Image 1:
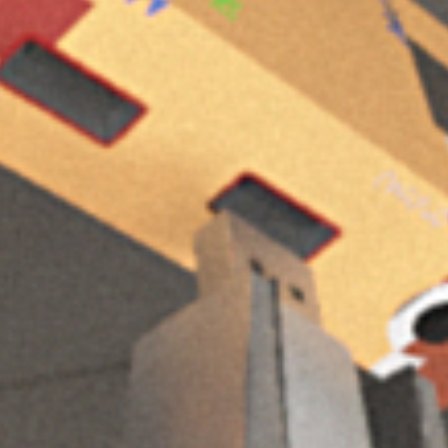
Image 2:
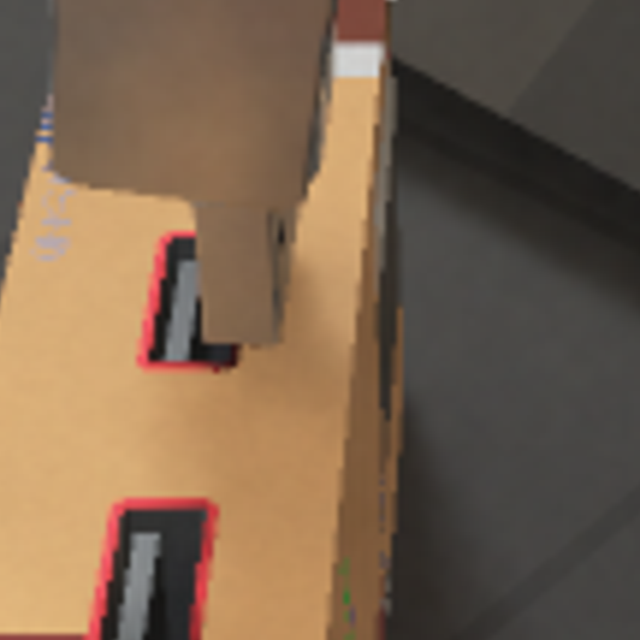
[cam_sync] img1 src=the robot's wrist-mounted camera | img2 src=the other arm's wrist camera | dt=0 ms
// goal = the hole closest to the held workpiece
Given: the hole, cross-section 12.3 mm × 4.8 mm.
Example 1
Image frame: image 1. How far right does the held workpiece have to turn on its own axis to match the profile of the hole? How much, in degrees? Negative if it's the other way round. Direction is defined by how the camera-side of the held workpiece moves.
-1
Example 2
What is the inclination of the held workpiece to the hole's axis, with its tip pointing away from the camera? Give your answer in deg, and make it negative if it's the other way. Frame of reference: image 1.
2
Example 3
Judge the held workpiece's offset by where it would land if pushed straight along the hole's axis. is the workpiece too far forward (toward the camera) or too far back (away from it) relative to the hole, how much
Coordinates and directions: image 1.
too far back, 2.0 mm
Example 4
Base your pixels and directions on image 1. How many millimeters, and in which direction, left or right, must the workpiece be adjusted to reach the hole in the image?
2.7 mm, right
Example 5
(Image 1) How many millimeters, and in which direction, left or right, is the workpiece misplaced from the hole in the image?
2.7 mm, left
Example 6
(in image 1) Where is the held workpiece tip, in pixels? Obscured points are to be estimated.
[253, 251]
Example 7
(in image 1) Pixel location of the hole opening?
[275, 219]
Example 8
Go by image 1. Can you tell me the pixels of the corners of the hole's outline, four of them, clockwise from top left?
[210, 205], [246, 174], [339, 232], [303, 261]
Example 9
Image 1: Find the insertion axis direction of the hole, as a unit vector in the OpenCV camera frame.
[-0.15, -0.76, 0.63]
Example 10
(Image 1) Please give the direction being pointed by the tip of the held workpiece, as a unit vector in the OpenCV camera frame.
[-0.11, -0.75, 0.65]
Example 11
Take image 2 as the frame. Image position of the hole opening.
[197, 299]
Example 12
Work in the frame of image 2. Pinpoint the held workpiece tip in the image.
[252, 280]
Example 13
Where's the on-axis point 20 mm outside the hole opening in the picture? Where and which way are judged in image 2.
[175, 19]
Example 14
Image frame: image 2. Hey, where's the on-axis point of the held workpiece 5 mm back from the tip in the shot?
[247, 215]
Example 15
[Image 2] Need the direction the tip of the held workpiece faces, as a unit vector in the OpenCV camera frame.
[0.00, 0.80, 0.60]
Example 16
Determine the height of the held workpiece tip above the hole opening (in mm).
1.5
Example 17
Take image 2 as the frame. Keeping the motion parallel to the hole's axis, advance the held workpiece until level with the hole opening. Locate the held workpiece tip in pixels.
[253, 300]
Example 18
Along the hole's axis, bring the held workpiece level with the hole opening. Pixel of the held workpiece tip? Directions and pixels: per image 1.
[251, 239]
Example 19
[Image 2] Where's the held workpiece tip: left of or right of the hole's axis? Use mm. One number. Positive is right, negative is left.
3.3
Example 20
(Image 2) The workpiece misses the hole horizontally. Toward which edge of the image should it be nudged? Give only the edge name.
left
